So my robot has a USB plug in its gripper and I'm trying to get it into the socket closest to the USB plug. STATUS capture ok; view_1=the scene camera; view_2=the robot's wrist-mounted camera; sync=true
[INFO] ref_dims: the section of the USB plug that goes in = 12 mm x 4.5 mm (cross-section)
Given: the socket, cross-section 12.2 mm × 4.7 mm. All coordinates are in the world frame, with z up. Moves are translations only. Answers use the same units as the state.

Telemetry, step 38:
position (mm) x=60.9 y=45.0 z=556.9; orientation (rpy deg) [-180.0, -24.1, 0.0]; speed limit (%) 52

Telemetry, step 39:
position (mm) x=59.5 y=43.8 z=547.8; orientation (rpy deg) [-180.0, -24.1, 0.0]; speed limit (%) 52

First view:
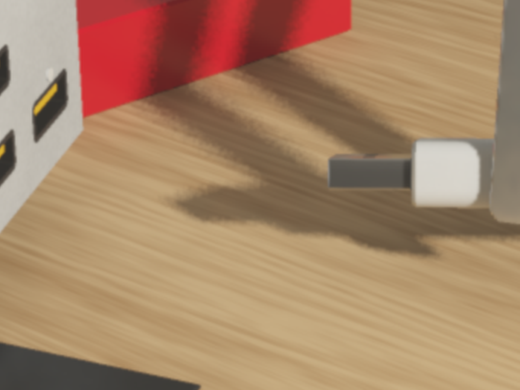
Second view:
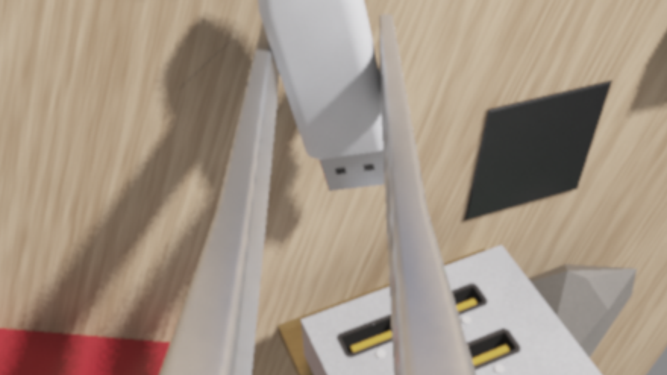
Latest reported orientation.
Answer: [-180.0, -24.1, 0.0]
